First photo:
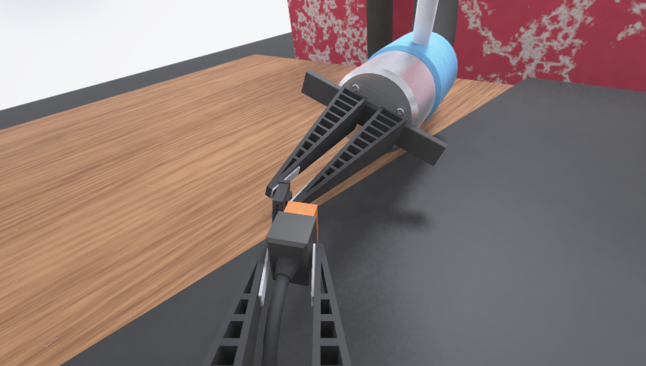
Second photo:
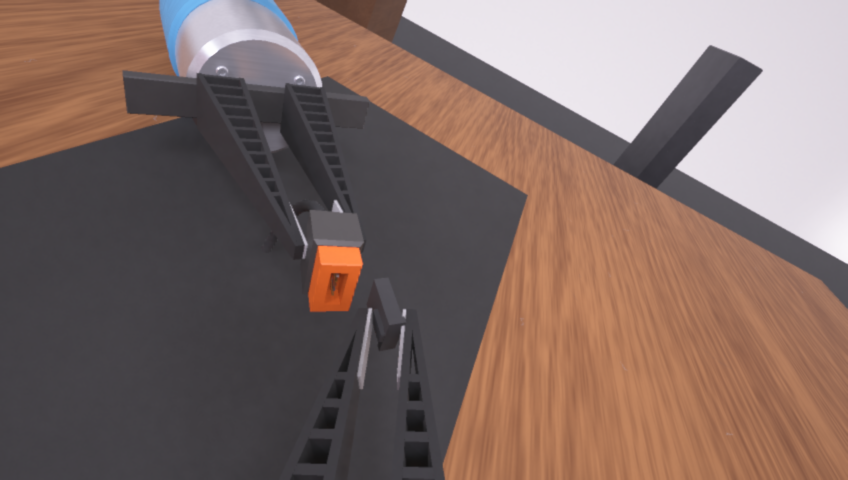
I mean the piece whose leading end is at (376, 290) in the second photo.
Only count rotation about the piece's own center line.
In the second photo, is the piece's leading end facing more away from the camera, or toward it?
Away

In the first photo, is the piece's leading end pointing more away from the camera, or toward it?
Toward

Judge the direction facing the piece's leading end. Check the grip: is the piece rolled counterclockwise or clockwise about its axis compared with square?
Counterclockwise
